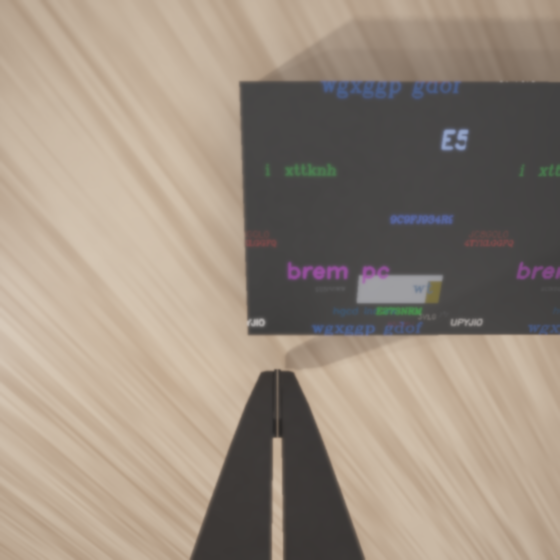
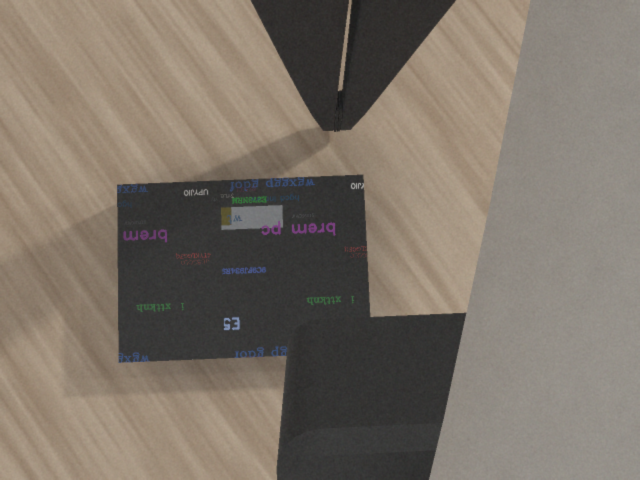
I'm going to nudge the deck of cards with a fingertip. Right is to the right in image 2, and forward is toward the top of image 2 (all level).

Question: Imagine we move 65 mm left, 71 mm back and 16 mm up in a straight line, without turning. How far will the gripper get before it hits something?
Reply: About 31 mm
